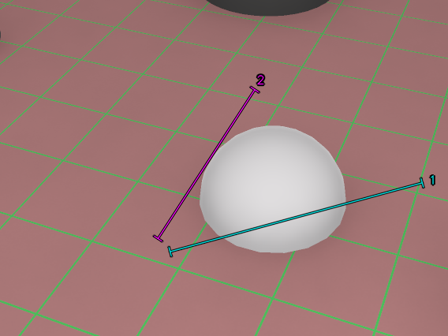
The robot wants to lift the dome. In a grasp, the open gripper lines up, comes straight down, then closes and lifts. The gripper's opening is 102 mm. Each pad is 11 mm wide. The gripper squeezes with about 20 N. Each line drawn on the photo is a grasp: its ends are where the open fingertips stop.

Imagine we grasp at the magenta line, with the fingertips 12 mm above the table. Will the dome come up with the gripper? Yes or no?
No
